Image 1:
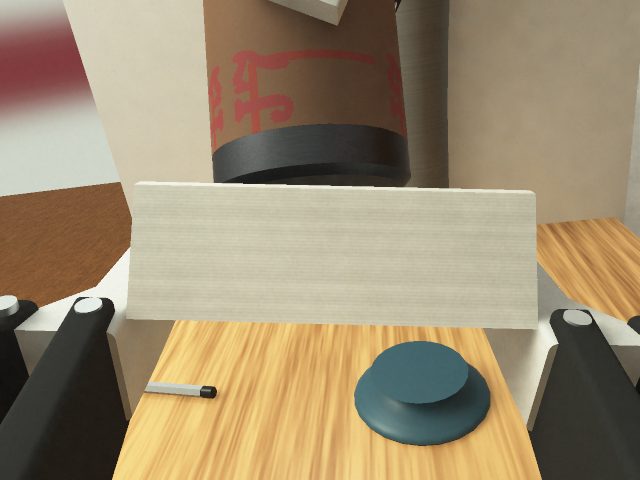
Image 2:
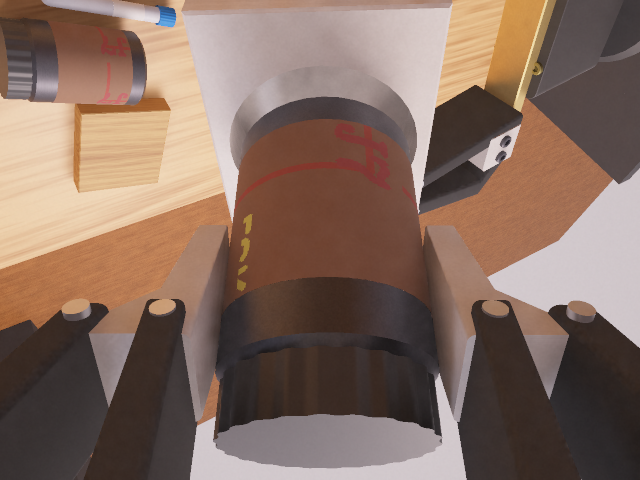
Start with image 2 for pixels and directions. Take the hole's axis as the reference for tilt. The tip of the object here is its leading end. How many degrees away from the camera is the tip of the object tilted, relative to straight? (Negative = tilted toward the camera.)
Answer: -6°
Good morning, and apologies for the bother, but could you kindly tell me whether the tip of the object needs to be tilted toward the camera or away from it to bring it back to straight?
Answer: Away
